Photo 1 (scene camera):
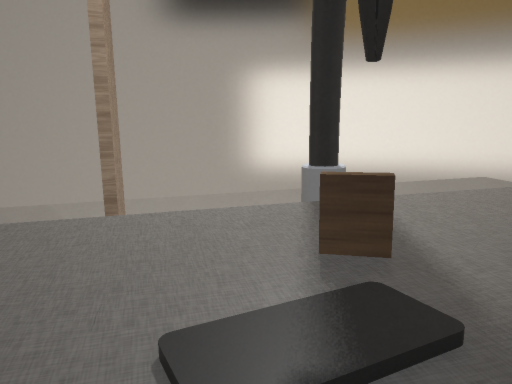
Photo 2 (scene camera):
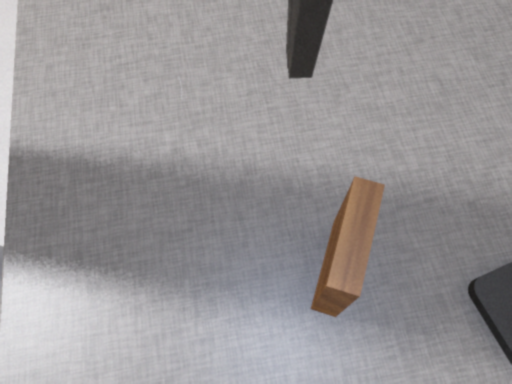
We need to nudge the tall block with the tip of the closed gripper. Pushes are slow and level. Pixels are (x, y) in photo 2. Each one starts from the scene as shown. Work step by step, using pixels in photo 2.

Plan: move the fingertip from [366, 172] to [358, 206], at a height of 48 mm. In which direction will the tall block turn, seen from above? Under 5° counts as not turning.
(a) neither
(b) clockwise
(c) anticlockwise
Center of mass: [344, 252]
The line of the push goes through the center of mass.
That leaves almost no lever to turn it.
Answer: a

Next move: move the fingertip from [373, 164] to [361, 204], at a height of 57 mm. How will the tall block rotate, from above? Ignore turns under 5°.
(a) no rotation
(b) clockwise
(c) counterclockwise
Center of mass: [344, 252]
The line of the push goes through the center of mass.
That leaves almost no lever to turn it.
Answer: a

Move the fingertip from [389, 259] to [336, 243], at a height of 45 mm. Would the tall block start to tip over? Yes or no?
Center of mass: [344, 252]
The push is 45 mm up, and the edge of the base is 8 mm past the center of mass.
Tipping takes table friction over about 0.2, and most tables have more.
Answer: Yes
